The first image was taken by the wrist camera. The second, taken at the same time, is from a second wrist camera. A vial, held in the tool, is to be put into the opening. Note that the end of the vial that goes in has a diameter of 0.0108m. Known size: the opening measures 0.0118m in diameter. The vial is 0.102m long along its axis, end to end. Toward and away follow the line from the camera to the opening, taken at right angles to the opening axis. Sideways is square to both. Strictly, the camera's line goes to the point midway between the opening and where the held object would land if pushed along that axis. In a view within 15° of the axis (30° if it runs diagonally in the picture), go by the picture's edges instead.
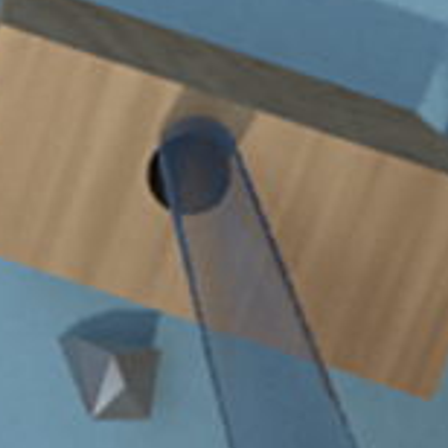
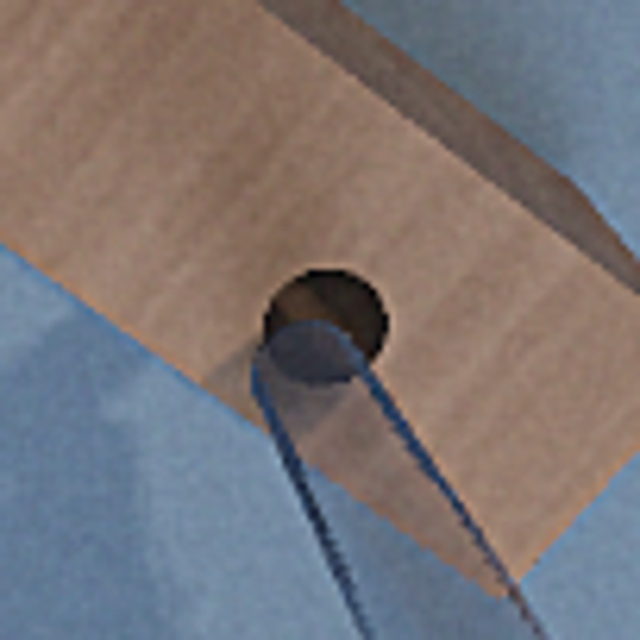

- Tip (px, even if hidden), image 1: (196, 149)
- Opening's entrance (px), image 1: (189, 174)
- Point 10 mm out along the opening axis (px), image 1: (198, 199)
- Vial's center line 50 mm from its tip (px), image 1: (264, 364)
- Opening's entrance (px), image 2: (325, 327)
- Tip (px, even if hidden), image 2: (305, 373)
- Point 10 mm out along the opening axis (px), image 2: (343, 375)
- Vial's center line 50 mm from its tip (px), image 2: (447, 628)
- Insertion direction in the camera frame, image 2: [-0.02, -0.22, 0.97]
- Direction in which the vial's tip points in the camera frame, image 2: [-0.06, -0.10, 0.99]
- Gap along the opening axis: 1.8 mm
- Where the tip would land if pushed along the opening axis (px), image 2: (303, 364)
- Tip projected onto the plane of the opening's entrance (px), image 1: (194, 145)

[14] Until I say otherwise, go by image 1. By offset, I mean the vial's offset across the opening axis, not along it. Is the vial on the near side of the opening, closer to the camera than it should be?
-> Yes

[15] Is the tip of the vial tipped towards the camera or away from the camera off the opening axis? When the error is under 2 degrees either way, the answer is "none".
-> Towards

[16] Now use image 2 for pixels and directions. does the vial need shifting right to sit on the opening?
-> yes

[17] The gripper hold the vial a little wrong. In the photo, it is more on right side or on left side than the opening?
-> Left side

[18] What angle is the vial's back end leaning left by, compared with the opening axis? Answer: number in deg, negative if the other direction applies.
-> -4

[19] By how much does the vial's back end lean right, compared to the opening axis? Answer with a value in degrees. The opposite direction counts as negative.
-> 4
